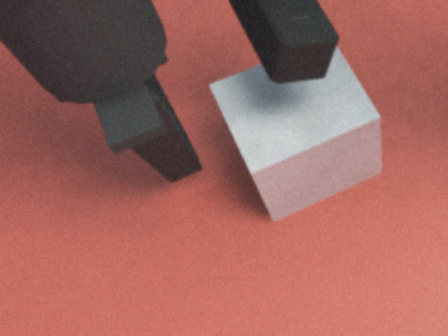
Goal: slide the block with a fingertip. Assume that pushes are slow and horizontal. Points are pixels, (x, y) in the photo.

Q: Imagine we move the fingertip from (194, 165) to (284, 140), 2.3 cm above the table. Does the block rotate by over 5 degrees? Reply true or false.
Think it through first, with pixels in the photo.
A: In the photo, it goes mostly right.
The center of mass is at (301, 131). Projected to the push's height, it's at (302, 136).
The push's line passes through the center of mass.
Pushing right, through the center of mass, slides it with almost no turn.
Answer: false
